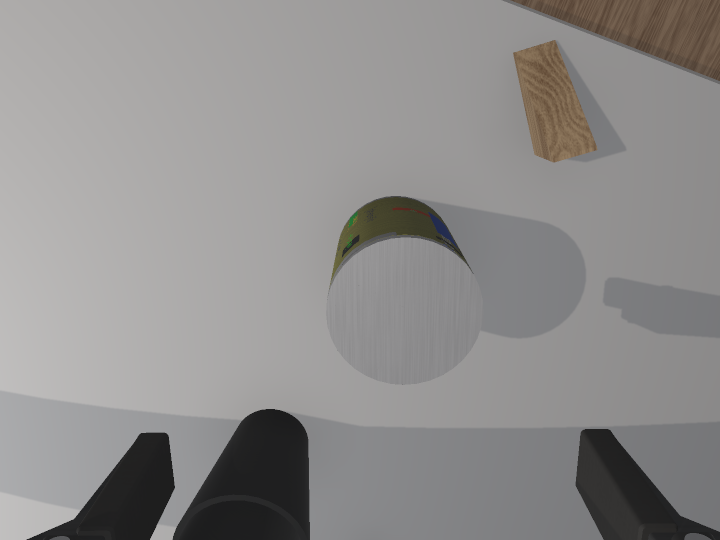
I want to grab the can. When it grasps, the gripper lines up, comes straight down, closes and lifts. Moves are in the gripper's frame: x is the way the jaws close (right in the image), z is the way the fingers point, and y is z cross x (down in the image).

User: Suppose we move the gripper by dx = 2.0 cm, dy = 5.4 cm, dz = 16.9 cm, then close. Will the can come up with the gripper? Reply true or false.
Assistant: false

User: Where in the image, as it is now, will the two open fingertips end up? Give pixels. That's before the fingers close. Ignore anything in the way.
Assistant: (321, 360) and (500, 358)

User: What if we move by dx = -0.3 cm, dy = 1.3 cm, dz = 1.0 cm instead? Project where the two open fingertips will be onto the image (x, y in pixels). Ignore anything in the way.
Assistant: (179, 483) and (549, 481)

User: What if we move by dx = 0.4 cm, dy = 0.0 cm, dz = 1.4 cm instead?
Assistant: (202, 429) and (573, 426)

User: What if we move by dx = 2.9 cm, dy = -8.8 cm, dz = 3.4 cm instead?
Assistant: (296, 61) and (685, 54)
